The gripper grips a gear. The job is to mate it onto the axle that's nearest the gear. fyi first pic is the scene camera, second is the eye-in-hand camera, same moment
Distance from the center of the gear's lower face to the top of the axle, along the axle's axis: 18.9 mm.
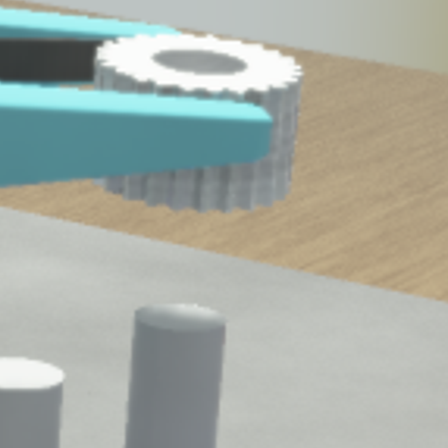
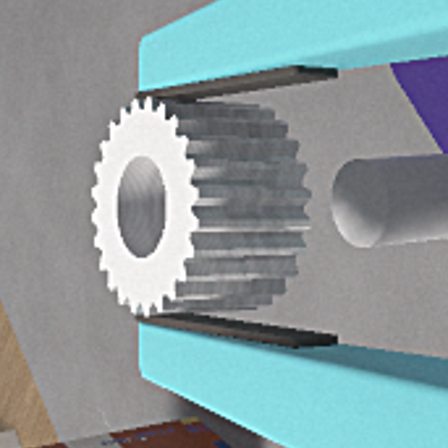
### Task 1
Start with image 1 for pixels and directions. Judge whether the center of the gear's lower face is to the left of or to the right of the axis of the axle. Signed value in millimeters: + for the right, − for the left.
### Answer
-0.4
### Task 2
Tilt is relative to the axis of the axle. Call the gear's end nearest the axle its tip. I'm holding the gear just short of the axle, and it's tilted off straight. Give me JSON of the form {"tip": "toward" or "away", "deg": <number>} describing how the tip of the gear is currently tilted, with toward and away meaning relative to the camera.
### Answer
{"tip": "away", "deg": 4}
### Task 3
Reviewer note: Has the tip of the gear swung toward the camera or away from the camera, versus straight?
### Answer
The tip has swung 4° away from the camera.
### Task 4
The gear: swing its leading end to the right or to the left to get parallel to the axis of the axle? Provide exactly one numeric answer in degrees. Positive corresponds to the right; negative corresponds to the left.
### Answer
+1
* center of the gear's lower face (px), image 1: (187, 180)
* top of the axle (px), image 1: (180, 317)
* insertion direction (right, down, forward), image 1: [-0.07, 0.95, 0.31]
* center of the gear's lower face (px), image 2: (248, 206)
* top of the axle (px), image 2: (359, 203)
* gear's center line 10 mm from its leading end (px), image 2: (182, 206)
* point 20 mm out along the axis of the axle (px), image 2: (238, 213)
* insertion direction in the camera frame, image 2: [0.85, -0.07, 0.52]
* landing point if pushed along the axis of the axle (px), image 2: (362, 197)
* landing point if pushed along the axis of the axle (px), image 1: (177, 319)
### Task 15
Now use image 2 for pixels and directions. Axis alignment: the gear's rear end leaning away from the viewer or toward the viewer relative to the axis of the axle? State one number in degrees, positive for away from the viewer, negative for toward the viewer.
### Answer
0
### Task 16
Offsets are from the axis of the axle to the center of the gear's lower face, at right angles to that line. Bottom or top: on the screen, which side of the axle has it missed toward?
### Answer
top
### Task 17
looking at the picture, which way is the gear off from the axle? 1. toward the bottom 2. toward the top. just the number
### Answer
2
